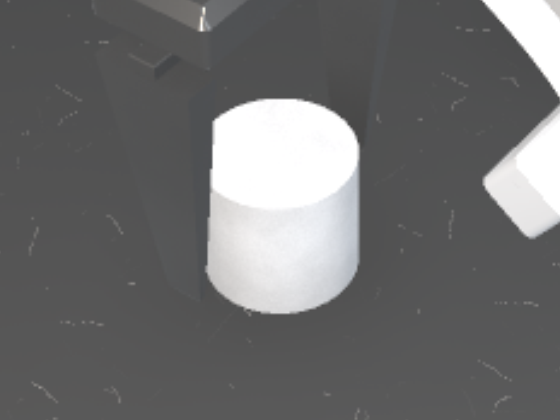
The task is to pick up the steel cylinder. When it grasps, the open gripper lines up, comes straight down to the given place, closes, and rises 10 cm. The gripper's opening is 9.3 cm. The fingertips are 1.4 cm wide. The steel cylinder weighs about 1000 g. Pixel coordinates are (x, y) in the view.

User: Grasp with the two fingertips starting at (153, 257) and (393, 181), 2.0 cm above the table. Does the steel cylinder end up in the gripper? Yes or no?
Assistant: Yes
